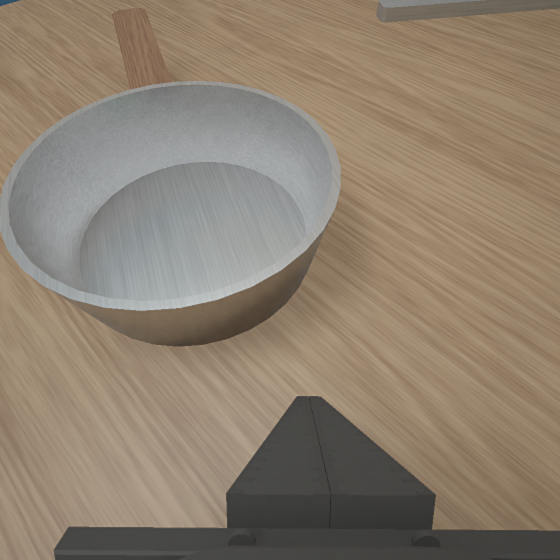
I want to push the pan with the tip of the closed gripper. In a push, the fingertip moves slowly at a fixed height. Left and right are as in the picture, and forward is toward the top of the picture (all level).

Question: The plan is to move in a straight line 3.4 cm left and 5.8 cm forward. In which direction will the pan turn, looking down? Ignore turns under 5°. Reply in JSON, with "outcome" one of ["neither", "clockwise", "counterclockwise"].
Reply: {"outcome": "neither"}

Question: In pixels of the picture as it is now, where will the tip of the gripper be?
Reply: (225, 281)

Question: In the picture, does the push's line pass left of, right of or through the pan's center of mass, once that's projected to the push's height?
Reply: Through it

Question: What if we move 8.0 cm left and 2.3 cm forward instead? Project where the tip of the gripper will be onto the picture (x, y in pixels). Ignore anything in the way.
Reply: (101, 355)
